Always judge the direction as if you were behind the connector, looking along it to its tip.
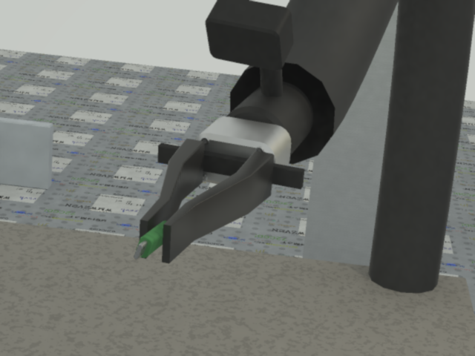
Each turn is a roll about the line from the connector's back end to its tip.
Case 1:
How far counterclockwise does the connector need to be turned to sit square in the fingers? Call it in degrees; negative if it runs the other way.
-17
